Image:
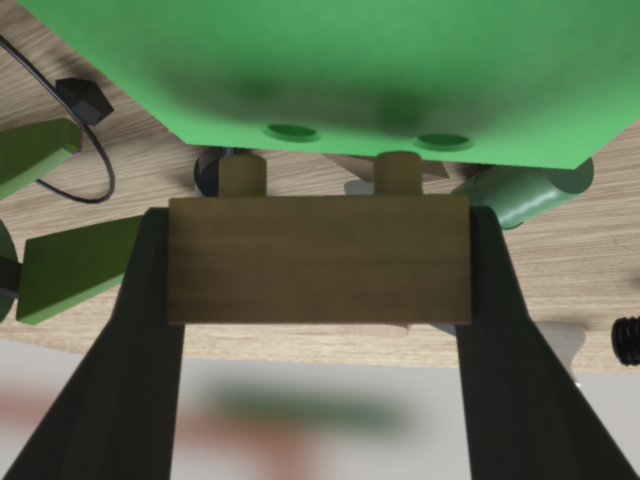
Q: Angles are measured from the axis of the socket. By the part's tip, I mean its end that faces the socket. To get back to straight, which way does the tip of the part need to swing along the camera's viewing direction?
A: Away from the camera
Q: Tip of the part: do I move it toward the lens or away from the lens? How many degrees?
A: Away from the lens, 2°
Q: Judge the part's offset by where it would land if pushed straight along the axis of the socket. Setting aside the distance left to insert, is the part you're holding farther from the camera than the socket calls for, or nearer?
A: Nearer
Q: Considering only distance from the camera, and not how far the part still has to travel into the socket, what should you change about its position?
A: Move it farther from the camera
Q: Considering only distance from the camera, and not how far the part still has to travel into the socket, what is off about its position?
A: It is too close to the camera
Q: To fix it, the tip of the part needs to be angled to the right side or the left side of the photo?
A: It needs to be angled to the right side.
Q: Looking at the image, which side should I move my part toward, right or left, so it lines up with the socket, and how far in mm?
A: Right, 7.8 mm
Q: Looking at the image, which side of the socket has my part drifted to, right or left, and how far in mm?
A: Left, 7.8 mm
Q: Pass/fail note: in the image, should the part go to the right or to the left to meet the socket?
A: To the right
